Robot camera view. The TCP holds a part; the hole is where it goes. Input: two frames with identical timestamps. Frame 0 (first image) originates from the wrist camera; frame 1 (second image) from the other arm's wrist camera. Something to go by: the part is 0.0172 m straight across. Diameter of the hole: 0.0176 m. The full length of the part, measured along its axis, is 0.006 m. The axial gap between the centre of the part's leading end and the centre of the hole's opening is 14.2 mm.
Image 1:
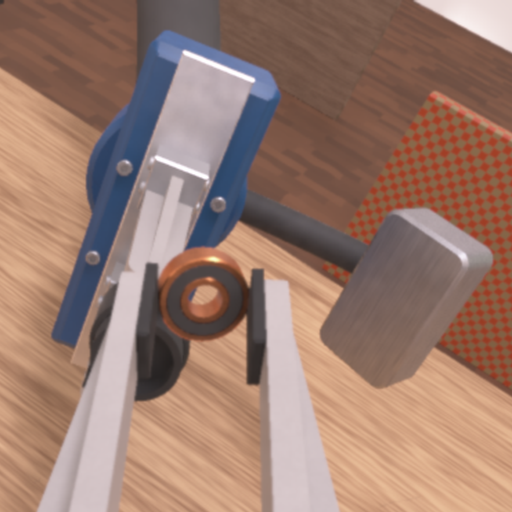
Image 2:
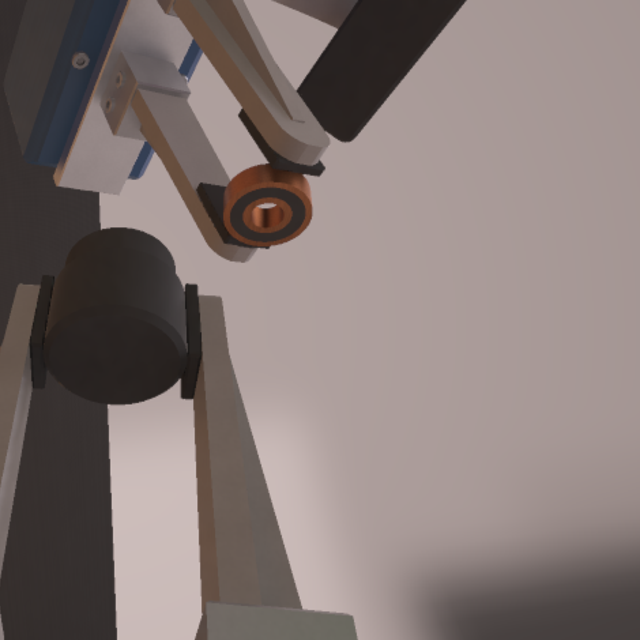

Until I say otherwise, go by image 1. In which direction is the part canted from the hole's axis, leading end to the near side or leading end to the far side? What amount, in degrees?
1° to the far side
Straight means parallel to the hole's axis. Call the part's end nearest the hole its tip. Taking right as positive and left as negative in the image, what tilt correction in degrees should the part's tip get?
8°
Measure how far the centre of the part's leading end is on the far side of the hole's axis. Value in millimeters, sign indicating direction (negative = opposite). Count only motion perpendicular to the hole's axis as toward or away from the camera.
-27
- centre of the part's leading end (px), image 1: [201, 289]
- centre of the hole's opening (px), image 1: [135, 362]
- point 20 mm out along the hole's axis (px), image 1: [124, 410]
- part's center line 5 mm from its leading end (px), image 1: [204, 299]
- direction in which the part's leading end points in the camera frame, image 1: [-0.06, -0.45, 0.89]
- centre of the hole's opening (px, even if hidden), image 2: [119, 272]
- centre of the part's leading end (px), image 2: [267, 215]
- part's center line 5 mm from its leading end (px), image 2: [266, 199]
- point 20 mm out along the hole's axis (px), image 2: [123, 213]
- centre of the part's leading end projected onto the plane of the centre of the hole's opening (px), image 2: [275, 260]
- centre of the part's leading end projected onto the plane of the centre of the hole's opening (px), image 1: [202, 262]
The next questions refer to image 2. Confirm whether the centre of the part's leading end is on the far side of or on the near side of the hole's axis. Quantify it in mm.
0 mm
